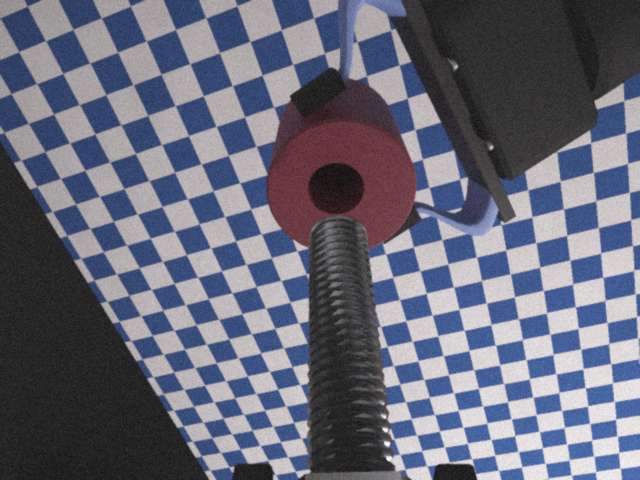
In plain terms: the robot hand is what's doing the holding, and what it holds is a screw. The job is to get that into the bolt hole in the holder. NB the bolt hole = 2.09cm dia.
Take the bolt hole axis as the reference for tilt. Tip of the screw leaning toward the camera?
Yes
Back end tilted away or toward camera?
away
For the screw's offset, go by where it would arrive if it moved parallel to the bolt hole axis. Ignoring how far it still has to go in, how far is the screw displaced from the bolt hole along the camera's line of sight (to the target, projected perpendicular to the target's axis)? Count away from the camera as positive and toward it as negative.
+6.3 mm
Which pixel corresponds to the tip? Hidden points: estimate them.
(337, 235)
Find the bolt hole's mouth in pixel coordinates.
(336, 189)
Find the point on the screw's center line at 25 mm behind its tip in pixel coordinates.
(341, 293)
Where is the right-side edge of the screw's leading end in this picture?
(364, 233)
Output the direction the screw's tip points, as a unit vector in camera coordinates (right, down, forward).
[-0.01, -0.70, 0.72]
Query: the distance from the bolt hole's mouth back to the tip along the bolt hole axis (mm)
22.2
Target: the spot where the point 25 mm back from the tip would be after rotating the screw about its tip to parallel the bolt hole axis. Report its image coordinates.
(340, 280)
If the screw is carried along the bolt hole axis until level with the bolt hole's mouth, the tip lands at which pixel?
(336, 204)
